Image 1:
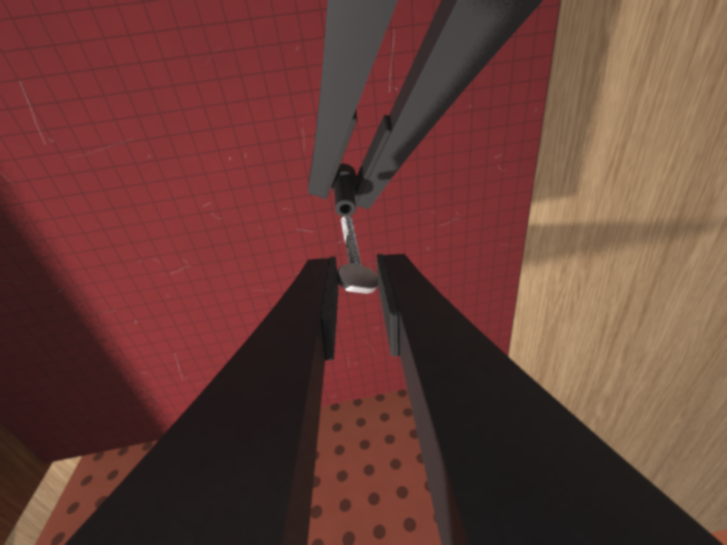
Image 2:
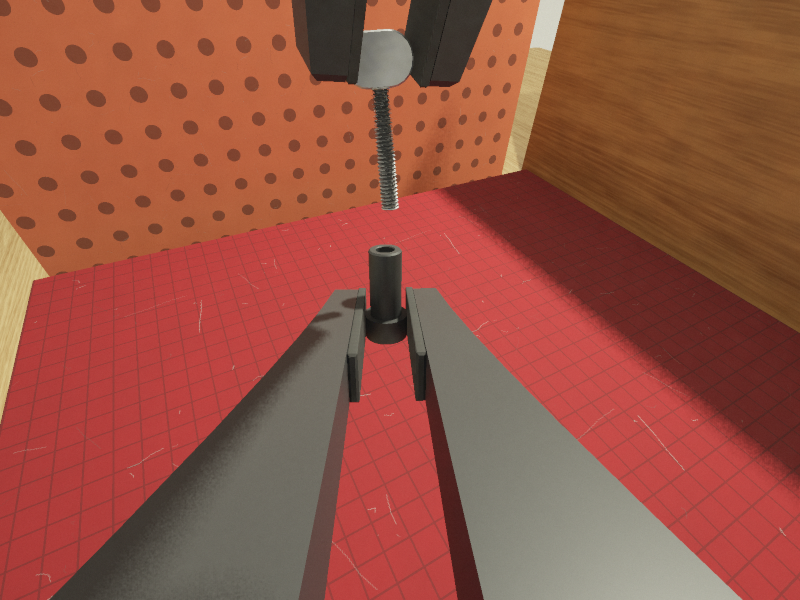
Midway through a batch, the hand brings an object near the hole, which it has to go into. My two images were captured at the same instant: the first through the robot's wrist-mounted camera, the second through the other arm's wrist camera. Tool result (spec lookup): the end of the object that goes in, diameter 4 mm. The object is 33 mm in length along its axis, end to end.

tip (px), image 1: (346, 219)
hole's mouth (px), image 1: (345, 209)
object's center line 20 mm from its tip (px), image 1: (354, 258)
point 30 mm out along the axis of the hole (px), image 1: (349, 265)
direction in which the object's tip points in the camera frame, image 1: [-0.15, -0.73, 0.66]
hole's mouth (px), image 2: (385, 249)
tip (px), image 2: (390, 208)
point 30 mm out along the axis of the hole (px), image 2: (382, 112)
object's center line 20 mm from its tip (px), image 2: (382, 109)
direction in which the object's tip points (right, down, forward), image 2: [0.07, 0.88, 0.47]
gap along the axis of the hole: 10.8 mm
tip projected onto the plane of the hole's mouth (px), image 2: (390, 253)
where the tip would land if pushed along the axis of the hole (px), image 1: (345, 201)
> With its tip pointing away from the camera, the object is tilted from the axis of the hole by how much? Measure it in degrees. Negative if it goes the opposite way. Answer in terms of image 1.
0
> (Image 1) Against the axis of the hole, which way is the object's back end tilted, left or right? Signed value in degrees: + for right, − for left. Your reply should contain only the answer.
4
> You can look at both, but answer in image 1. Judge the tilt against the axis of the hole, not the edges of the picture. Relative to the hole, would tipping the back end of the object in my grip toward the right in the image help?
No
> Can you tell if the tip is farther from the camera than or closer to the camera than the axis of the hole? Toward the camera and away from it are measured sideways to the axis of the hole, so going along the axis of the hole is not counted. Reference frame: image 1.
closer
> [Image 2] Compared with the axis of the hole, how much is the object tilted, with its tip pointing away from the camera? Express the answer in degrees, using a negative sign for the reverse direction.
1
